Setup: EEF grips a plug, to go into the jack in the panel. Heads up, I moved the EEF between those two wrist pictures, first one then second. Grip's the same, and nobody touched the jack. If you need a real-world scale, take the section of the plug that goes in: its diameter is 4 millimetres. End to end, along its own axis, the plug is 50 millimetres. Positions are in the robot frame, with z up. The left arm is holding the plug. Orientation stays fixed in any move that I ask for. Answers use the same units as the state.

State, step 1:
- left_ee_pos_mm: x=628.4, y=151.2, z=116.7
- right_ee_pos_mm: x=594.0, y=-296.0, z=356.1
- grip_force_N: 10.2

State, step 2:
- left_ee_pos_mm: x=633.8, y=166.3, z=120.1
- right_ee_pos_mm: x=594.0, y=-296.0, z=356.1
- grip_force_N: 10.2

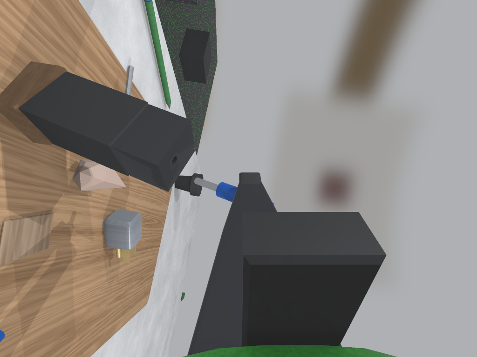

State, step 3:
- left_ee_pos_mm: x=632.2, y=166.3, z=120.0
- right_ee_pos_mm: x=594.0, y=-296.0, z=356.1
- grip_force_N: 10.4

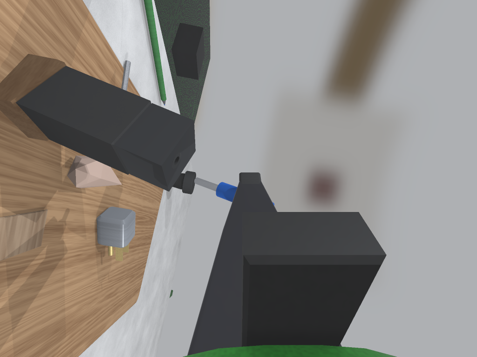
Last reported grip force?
10.4 N

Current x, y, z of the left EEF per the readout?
x=632.2, y=166.3, z=120.0
